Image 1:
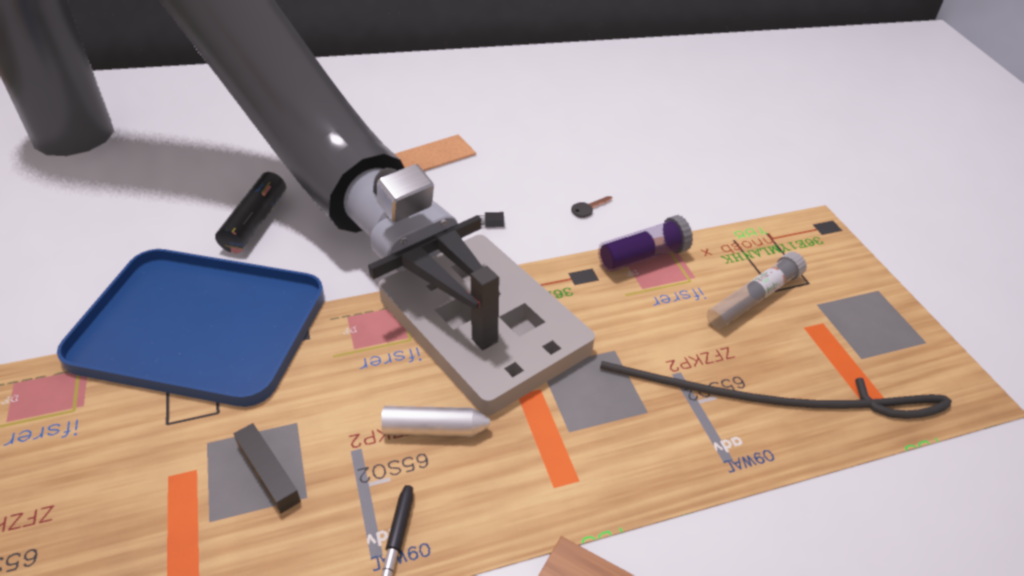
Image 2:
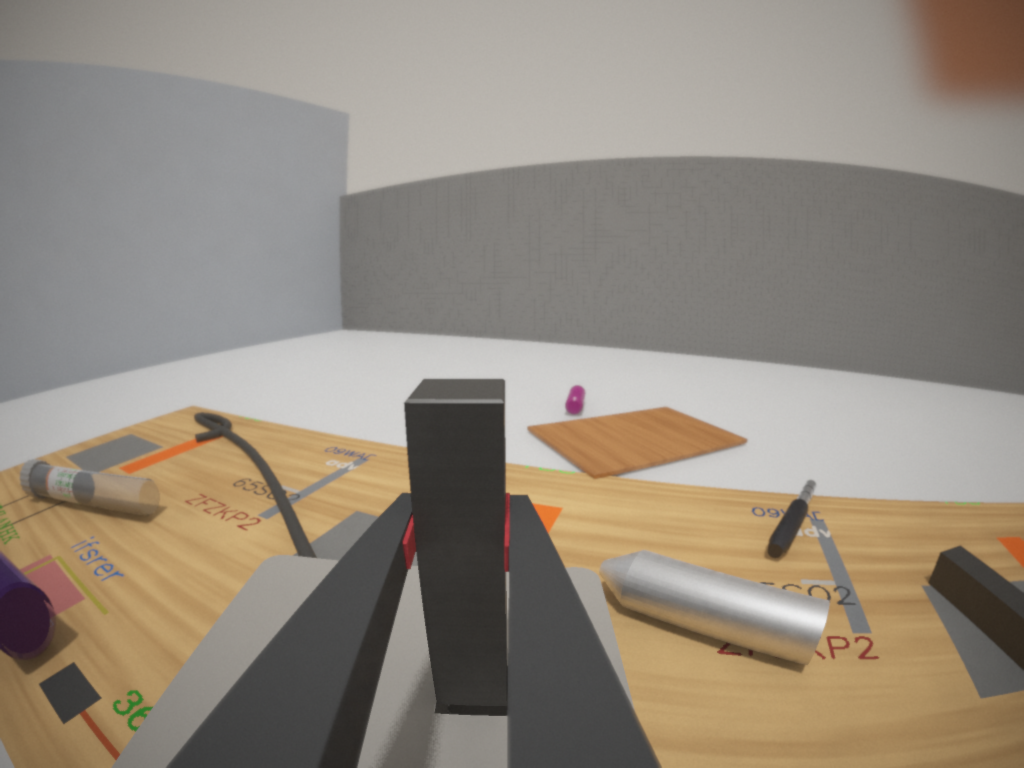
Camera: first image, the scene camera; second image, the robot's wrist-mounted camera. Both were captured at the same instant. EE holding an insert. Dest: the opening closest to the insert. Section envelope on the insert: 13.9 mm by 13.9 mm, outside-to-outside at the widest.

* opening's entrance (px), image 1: (484, 340)
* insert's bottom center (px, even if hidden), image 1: (484, 338)
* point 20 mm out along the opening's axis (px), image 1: (484, 321)
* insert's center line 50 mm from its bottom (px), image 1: (484, 289)
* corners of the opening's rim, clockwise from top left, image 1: (470, 338), (487, 329), (499, 341), (482, 350)
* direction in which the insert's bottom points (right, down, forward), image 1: [-0.02, 0.72, 0.70]
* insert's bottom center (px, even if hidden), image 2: (473, 682)
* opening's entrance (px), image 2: (473, 689)
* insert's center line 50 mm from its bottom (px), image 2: (461, 468)
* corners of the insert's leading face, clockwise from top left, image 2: (446, 659), (505, 661), (504, 705), (439, 703)
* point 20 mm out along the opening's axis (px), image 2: (468, 622)
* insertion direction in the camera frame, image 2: [0.00, 0.97, 0.23]
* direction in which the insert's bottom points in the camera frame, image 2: [0.00, 0.97, 0.23]
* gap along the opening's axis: 2.0 mm
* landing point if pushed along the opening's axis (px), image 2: (474, 687)
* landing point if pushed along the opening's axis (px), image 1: (484, 340)
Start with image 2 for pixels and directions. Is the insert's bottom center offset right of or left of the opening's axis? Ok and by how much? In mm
right, 0.2 mm
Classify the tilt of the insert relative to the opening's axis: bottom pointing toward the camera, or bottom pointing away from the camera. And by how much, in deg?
0°
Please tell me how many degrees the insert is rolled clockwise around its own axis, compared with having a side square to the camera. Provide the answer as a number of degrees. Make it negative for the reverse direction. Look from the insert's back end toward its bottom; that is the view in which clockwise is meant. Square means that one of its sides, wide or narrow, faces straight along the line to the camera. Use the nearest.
7
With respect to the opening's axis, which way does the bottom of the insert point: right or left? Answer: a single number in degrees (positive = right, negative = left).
0
